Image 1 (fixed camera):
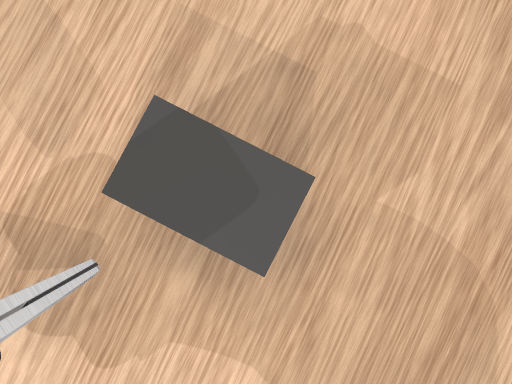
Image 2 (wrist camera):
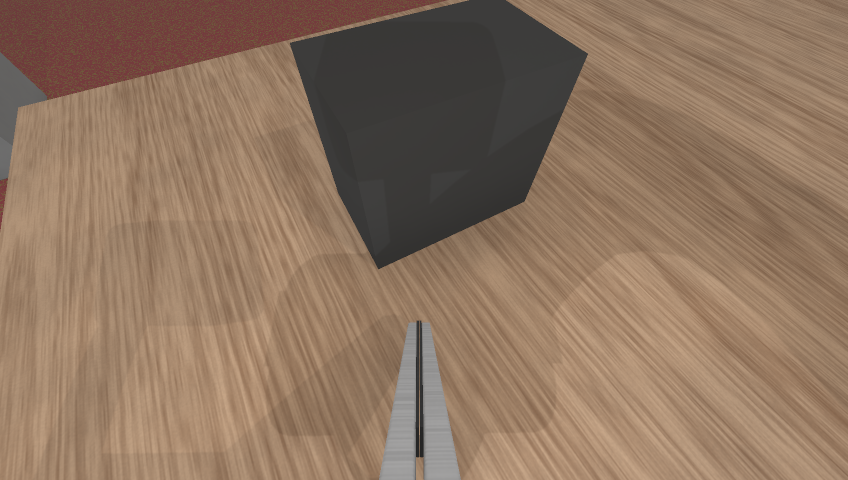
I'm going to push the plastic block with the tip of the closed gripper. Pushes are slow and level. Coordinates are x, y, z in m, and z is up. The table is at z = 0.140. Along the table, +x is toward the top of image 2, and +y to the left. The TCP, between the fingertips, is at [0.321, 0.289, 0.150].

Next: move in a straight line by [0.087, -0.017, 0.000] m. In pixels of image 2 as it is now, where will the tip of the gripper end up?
[454, 159]

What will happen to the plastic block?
It slides, and turns counterclockwise by about 20° (seen from above).

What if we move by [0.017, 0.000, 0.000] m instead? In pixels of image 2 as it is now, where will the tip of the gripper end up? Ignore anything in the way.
[419, 288]
